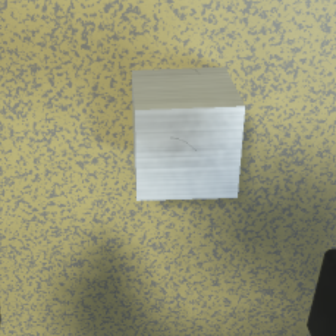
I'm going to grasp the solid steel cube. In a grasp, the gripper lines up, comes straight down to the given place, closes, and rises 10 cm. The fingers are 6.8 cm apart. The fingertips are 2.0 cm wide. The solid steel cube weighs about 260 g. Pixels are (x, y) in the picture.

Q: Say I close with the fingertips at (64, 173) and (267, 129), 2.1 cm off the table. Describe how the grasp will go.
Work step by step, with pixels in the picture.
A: Way in: clear.
The fingers overlap it by 1.1 cm from their tips.
Width at the pads: 3.4 cm
Once gripped, the pads press on it head-on.
Weight: about 260 g
Center of mass: (182, 131), 0.4 cm horizontally from the middle of where it's gripped
The pads can hold that.
Answer: It's held firmly, and lifts cleanly.
